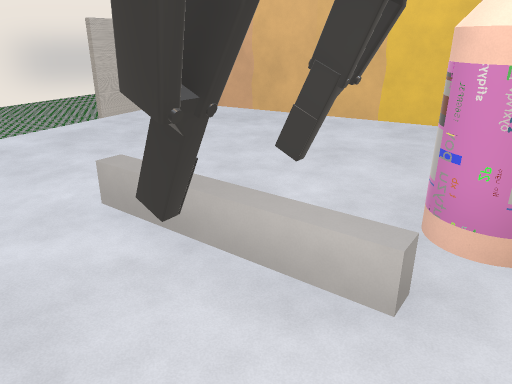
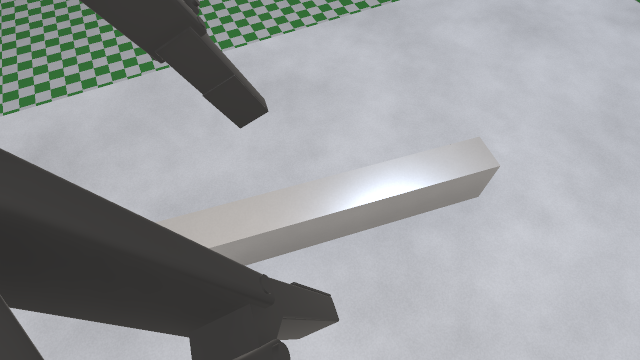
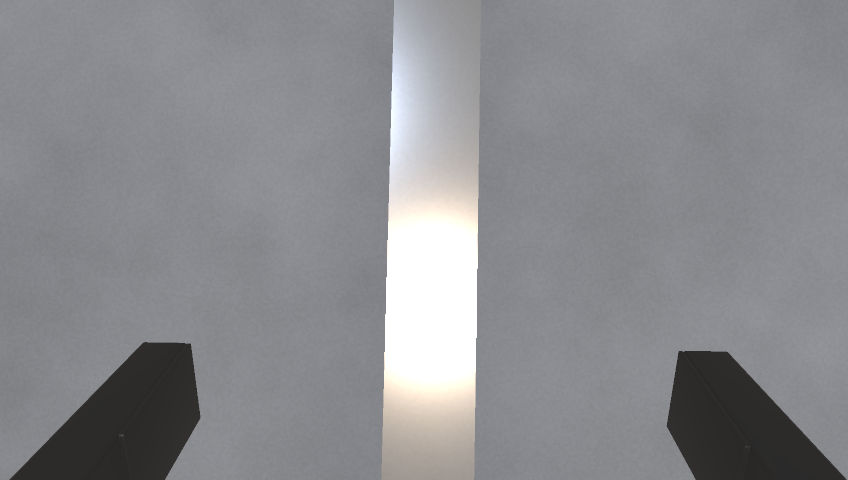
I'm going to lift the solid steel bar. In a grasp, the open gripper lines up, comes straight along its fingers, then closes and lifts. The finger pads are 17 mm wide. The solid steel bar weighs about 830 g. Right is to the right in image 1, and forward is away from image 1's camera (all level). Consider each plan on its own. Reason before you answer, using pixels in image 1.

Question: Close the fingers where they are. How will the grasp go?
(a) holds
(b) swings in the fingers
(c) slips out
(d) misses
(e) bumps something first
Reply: Open fingertips: [166, 201] and [285, 153]
Their height above the table: 39 mm
Way in: clear.
Between the pads: nothing. They close 7 mm short of it.
Answer: d

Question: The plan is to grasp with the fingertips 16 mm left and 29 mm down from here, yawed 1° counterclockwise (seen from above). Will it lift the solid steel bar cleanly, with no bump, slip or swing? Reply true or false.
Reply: Open fingertips: [136, 263] and [256, 198]
Their height above the table: 10 mm
Way in: clear.
The fingers overlap it by 24 mm from their tips.
Width at the pads: 18 mm
Once gripped, the pads press on it head-on.
Weight: about 830 g
Center of mass: [222, 214]
The pads can hold that.
Answer: true
